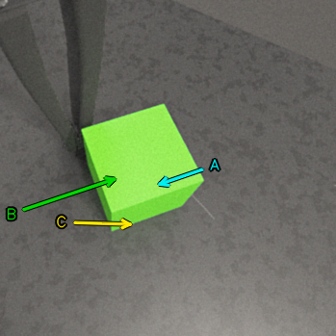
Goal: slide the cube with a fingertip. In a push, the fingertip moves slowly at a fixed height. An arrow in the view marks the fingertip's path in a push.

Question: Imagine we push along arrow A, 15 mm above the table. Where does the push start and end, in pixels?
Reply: From (202, 169) to (159, 184)

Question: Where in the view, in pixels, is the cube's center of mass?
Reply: (136, 171)

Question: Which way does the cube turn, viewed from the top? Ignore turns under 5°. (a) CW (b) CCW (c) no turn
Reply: a
